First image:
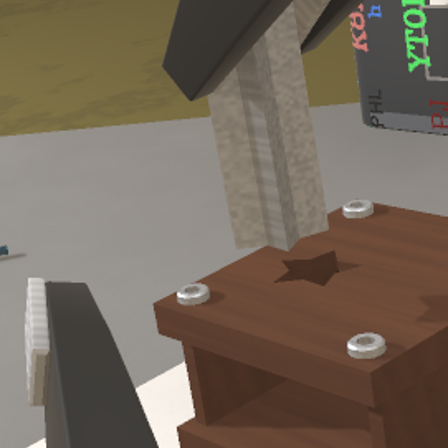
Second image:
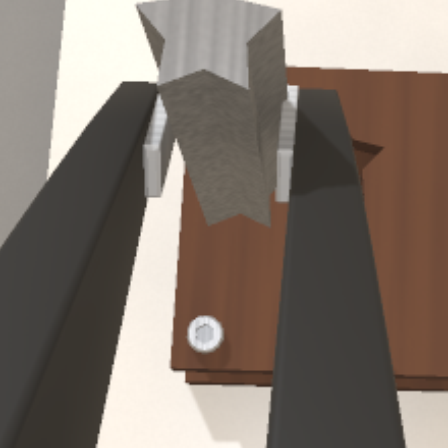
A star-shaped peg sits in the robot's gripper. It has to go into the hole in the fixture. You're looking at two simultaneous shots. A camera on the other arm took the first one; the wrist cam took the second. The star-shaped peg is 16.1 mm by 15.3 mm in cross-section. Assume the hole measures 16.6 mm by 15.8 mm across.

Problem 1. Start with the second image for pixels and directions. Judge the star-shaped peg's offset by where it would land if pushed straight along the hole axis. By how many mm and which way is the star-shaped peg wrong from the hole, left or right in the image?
15.2 mm left
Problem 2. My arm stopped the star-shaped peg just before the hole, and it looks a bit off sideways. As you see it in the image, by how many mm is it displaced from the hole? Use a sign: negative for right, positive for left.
+15.2 mm
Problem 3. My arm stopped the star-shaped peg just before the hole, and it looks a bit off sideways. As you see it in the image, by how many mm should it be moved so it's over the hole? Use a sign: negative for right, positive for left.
-15.2 mm
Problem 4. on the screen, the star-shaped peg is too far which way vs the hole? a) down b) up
a
